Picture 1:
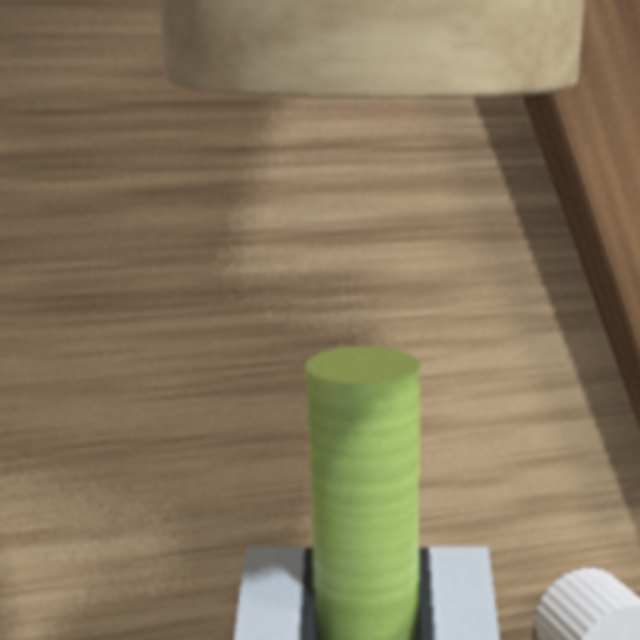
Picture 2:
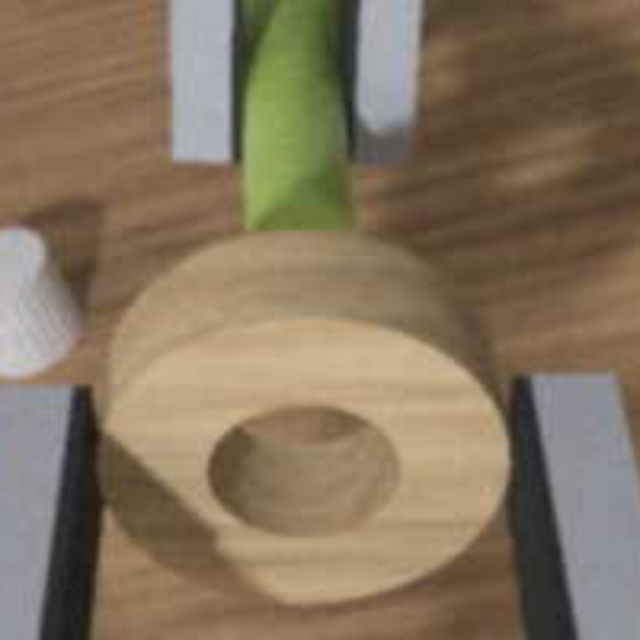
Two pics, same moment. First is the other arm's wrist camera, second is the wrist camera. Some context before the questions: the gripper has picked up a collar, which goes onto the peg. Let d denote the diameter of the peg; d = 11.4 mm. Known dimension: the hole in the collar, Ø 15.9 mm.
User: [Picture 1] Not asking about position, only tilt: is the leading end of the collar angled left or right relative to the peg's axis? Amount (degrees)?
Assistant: Left, 1°
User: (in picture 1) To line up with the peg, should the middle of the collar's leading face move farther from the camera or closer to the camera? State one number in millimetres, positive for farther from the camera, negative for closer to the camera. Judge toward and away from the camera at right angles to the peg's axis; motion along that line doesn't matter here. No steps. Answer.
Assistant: 6
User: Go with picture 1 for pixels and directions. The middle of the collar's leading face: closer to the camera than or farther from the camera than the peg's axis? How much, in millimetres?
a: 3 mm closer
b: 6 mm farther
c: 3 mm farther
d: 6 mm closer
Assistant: d
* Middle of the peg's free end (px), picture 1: [362, 363]
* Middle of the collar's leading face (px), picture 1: [371, 80]
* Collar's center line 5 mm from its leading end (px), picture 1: [371, 13]
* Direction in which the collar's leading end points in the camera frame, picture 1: [-0.01, 0.89, 0.46]
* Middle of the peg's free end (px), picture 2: [301, 248]
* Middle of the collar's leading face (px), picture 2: [301, 382]
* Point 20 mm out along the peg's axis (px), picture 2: [309, 380]
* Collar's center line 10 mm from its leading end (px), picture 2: [303, 465]
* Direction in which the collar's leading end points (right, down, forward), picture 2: [-0.01, -0.69, 0.73]
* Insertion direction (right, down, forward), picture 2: [-0.03, -0.68, 0.73]
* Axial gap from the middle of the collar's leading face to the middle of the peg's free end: 26 mm
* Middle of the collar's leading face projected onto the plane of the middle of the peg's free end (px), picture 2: [292, 203]
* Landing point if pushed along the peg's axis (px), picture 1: [374, 382]
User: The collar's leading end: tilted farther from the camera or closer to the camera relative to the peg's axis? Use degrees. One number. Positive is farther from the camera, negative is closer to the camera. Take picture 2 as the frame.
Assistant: 0
